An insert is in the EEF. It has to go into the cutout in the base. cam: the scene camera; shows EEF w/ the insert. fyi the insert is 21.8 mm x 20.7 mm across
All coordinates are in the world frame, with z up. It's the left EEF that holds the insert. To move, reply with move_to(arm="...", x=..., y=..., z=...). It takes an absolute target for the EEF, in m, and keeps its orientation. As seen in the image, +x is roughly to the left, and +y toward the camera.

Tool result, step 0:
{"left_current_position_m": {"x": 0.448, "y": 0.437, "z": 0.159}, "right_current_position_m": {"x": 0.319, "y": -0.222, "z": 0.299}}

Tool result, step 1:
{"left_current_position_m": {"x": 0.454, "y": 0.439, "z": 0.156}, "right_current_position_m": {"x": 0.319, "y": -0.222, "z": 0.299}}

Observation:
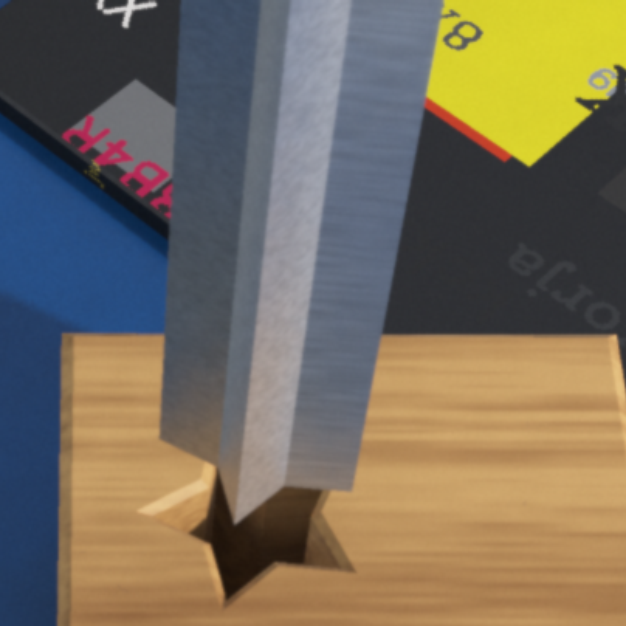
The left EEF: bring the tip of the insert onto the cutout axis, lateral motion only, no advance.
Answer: move_to(arm="left", x=0.454, y=0.439, z=0.156)

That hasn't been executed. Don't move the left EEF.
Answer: move_to(arm="left", x=0.454, y=0.439, z=0.156)

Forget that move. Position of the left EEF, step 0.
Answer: {"x": 0.448, "y": 0.437, "z": 0.159}
